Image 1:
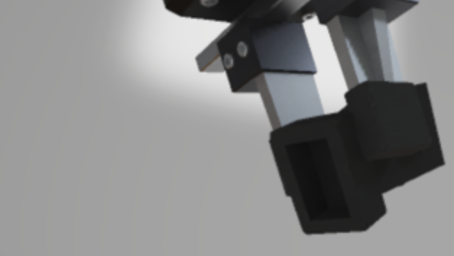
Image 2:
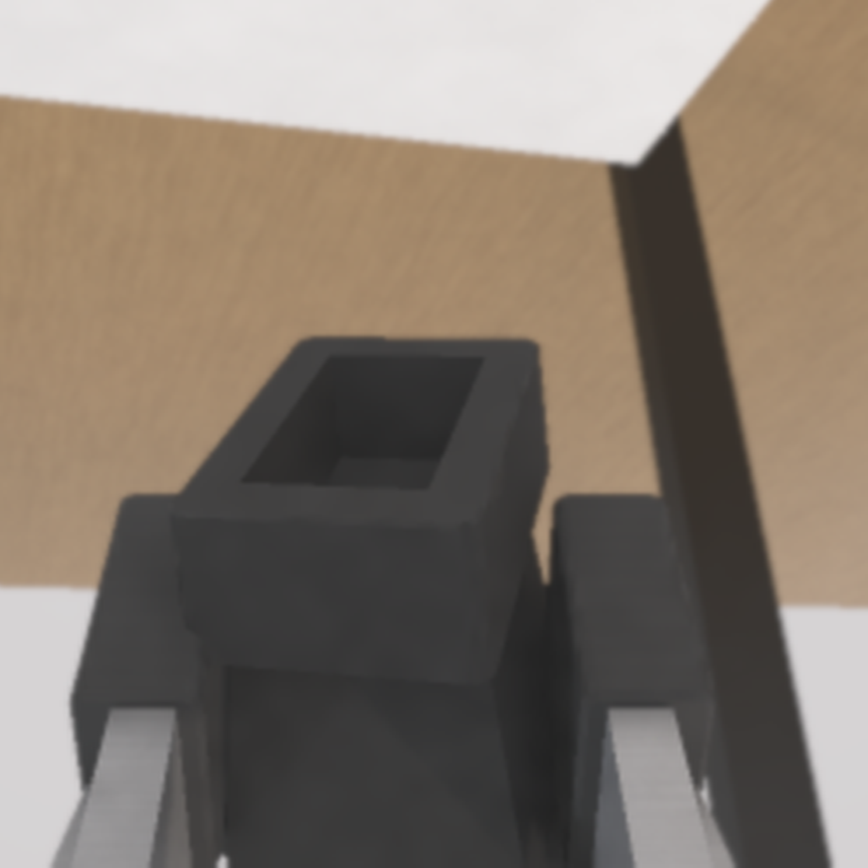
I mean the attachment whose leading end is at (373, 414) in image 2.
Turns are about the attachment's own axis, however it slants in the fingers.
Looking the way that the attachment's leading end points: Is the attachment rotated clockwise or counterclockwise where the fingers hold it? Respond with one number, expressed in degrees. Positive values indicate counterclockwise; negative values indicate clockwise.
+15

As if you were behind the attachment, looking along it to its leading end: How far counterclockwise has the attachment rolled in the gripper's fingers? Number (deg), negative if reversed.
+15

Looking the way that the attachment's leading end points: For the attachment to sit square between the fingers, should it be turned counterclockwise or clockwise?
Clockwise
